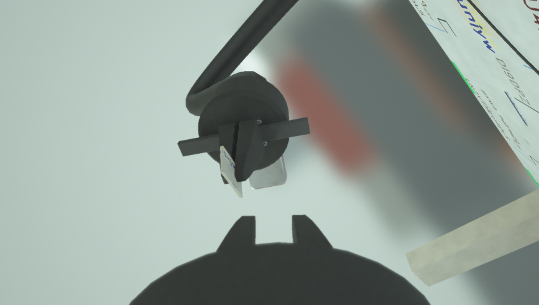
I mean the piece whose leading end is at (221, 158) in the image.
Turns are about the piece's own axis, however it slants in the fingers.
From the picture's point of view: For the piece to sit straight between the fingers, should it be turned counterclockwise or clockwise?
Clockwise

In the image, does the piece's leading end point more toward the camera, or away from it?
Toward
